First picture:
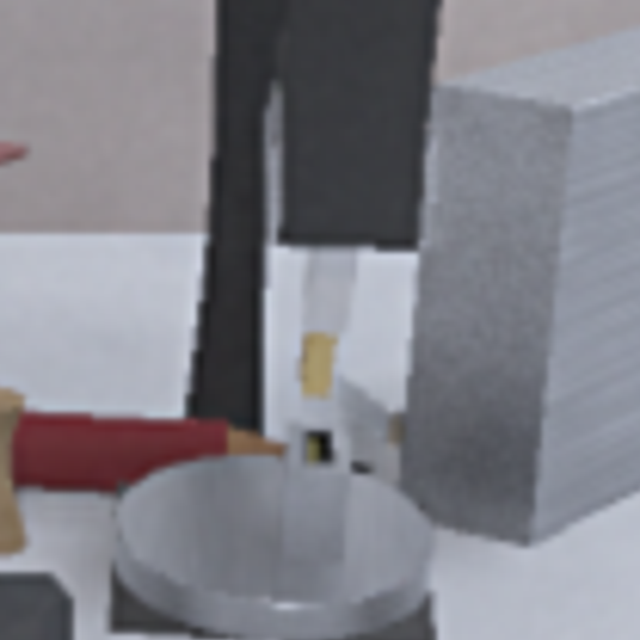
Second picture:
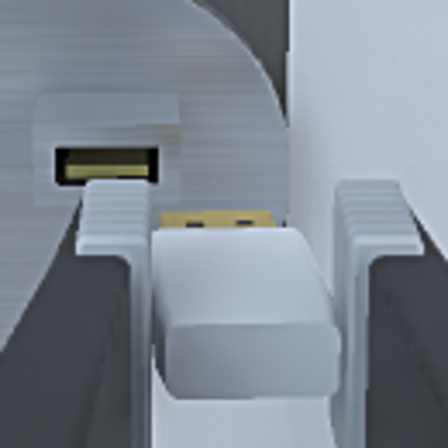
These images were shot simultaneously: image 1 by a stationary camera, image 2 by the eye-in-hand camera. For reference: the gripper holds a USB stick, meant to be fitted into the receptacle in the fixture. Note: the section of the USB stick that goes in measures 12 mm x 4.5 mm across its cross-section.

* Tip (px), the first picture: [314, 380]
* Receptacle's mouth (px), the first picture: [318, 447]
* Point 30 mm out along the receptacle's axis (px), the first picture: [334, 277]
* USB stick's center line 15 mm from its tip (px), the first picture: [326, 294]
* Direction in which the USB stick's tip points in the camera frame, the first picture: [-0.10, 0.88, 0.46]
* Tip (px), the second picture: [215, 230]
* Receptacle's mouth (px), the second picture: [107, 165]
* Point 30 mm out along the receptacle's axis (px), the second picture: [103, 246]
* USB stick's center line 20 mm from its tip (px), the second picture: [231, 285]
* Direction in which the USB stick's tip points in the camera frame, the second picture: [-0.05, -0.12, 0.99]
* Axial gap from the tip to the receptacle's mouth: 0.0175 m
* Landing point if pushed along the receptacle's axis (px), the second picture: [208, 184]
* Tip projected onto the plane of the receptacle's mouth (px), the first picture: [304, 480]
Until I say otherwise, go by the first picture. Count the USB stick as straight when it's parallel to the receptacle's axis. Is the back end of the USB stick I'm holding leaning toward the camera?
Yes.
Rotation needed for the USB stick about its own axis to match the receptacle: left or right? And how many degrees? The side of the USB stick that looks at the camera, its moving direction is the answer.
0°
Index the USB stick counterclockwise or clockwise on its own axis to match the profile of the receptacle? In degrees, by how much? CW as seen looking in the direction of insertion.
0°
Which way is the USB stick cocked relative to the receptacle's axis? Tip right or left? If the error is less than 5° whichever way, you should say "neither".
neither
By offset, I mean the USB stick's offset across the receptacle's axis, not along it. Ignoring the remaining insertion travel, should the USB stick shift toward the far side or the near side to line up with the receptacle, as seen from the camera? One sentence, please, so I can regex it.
It should shift toward the far side.
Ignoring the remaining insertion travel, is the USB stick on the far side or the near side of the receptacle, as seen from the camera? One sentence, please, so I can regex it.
It is on the near side.
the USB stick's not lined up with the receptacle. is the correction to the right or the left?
to the right
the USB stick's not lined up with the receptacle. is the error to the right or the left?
to the left
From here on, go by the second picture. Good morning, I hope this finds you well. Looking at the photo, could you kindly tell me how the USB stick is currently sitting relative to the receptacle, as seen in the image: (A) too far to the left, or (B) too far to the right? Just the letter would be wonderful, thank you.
B
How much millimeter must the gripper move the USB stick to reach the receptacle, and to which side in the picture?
11.9 mm to the left
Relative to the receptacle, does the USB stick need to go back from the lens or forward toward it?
Forward toward the lens, 3.0 mm.
